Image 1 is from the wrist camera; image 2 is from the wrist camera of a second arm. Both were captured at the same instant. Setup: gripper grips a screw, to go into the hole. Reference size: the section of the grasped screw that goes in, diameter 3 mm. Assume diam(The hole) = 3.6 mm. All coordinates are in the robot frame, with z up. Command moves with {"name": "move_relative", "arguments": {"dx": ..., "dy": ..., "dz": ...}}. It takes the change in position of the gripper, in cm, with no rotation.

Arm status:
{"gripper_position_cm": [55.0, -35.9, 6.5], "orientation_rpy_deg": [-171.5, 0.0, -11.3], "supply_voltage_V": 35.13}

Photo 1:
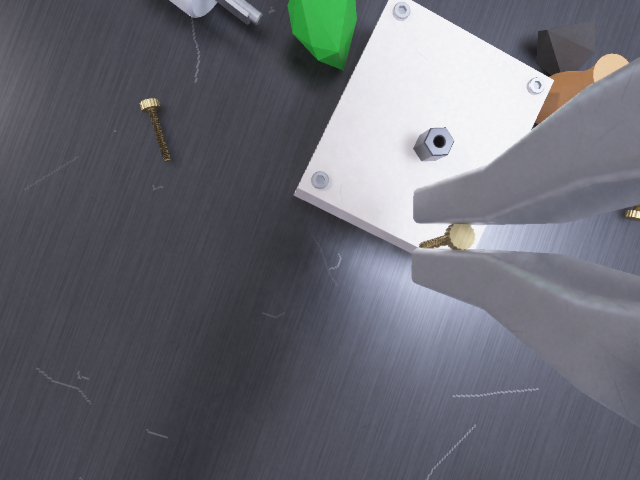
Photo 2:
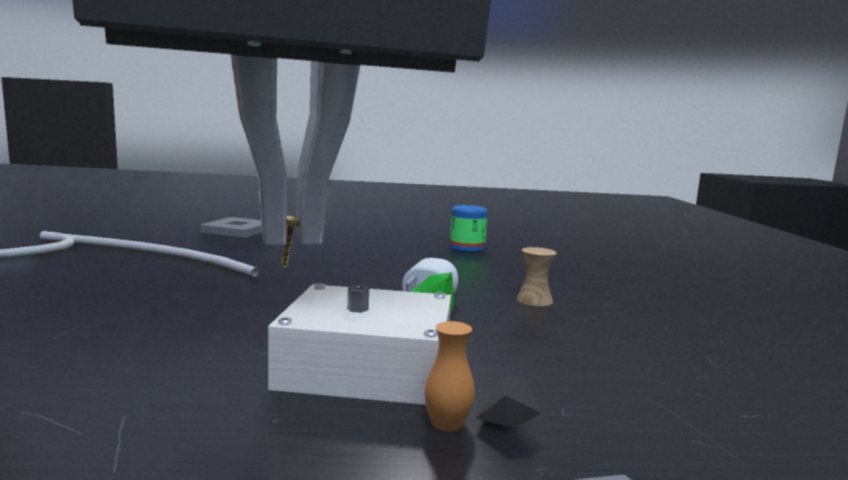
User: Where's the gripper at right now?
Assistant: [55.0, -35.9, 6.5]
